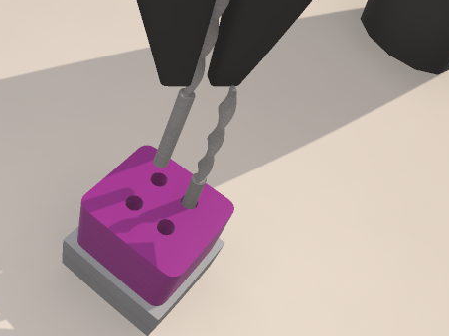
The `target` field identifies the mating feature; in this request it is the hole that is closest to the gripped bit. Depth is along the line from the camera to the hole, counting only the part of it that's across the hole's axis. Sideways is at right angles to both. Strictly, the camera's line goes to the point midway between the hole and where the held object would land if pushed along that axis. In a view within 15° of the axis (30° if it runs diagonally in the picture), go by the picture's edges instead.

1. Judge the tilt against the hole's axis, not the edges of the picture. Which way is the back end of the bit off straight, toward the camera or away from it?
Away from the camera, by 4°.
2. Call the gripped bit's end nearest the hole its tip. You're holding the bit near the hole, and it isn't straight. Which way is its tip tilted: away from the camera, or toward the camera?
toward
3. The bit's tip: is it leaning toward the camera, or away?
toward
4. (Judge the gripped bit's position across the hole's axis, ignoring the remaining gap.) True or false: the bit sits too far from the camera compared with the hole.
False
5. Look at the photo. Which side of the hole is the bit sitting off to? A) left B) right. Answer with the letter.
A
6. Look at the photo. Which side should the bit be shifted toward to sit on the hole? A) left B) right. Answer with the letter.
B
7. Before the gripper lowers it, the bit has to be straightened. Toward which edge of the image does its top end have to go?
Left
